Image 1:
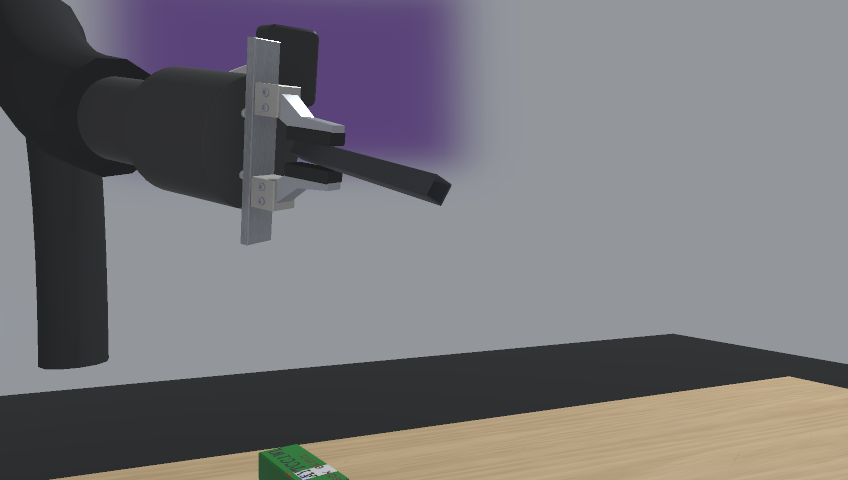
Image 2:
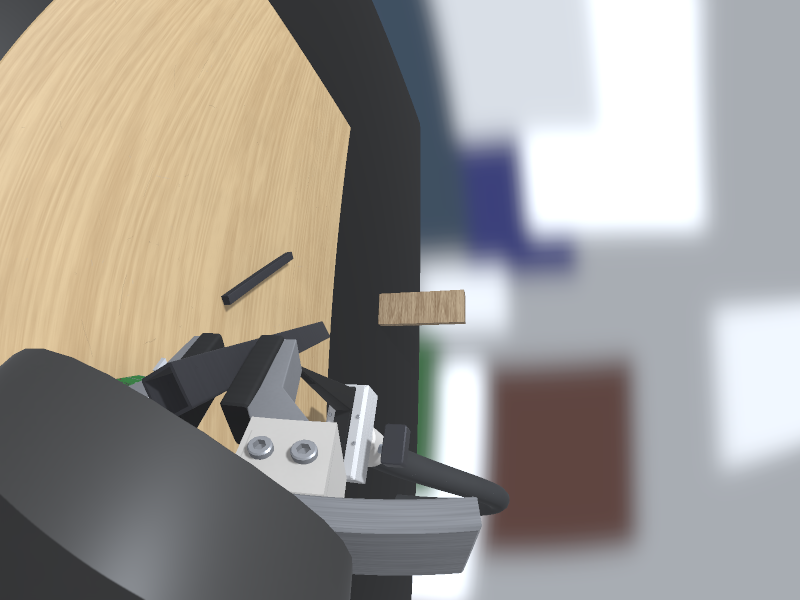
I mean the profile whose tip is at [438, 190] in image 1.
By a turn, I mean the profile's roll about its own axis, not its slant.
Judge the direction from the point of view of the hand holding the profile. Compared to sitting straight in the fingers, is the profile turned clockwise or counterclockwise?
Counterclockwise

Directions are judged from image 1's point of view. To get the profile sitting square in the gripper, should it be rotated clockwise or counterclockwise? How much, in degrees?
Counterclockwise, 27 deg

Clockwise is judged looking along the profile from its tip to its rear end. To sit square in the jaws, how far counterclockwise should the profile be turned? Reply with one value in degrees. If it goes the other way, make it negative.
27

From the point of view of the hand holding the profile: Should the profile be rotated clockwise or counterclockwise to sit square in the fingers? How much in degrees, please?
Clockwise, 27 deg

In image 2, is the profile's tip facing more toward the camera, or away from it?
Away
